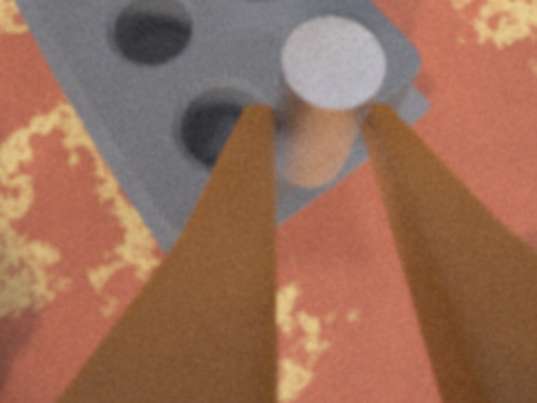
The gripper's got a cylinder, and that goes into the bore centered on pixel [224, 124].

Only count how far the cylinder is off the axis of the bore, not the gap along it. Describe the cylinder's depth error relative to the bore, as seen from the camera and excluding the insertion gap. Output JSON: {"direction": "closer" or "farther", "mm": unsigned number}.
{"direction": "closer", "mm": 8.5}

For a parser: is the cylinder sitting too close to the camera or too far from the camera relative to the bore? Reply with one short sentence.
It is too close to the camera.
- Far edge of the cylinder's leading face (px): (307, 117)

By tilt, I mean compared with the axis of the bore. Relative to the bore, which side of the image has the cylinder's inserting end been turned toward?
Left
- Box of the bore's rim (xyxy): [179, 83, 268, 166]
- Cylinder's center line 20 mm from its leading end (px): (318, 117)
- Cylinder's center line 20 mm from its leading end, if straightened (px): (315, 120)
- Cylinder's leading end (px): (308, 151)

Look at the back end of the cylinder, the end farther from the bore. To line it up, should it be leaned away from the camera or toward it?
Toward it

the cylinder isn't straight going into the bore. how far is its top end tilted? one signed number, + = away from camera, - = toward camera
+2°
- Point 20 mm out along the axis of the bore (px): (218, 90)
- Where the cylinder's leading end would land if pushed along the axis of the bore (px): (306, 159)
